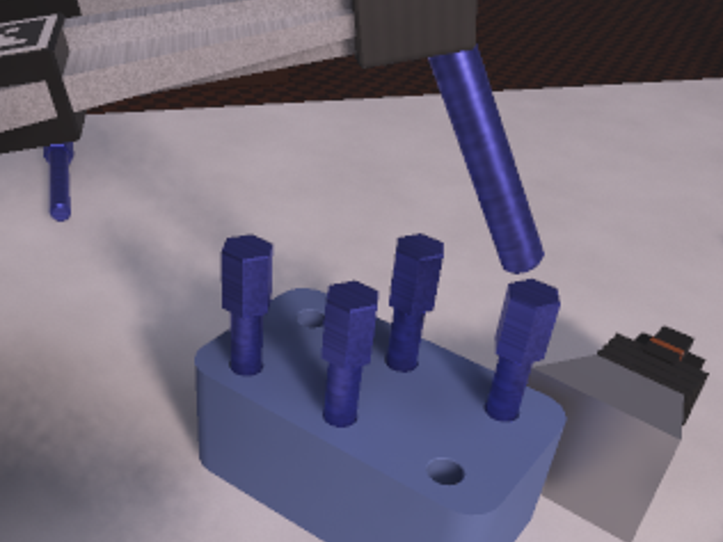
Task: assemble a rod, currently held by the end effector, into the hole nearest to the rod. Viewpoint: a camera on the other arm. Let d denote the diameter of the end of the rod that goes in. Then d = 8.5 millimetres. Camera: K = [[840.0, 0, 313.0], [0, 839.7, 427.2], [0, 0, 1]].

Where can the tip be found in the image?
(525,266)
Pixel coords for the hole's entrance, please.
(445,471)
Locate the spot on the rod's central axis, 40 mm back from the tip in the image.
(458,68)
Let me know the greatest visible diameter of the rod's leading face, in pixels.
31 px
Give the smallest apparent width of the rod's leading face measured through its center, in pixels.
12 px
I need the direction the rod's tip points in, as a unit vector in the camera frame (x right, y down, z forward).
[0.41, 0.78, 0.46]
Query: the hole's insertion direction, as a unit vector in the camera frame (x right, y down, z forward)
[-0.06, 0.74, 0.67]
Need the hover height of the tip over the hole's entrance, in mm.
56 mm
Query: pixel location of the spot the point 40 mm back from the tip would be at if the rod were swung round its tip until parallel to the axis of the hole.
(580,57)
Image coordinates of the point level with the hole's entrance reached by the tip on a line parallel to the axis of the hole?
(472,465)
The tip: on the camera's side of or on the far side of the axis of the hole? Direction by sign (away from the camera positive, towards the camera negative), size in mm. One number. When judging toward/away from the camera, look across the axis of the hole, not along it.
4
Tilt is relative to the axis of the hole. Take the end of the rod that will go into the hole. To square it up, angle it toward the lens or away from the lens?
Away from the lens
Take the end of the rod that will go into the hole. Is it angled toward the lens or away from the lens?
Toward the lens
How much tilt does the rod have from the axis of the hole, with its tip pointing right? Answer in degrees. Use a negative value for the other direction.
30
